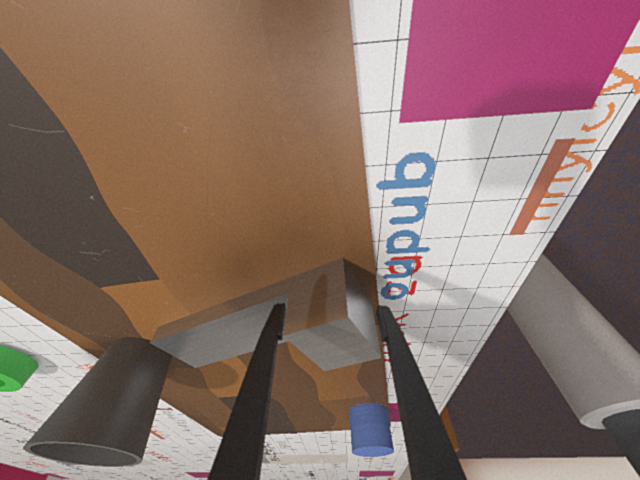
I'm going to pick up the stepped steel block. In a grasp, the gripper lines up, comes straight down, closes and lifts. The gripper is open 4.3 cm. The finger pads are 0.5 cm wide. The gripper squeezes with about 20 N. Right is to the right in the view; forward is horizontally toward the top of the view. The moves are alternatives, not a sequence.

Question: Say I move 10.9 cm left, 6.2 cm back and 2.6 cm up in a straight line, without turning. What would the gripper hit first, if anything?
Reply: Nothing

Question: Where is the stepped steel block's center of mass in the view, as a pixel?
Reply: [278, 322]

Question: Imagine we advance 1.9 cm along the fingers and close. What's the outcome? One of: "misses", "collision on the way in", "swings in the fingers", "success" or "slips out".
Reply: misses
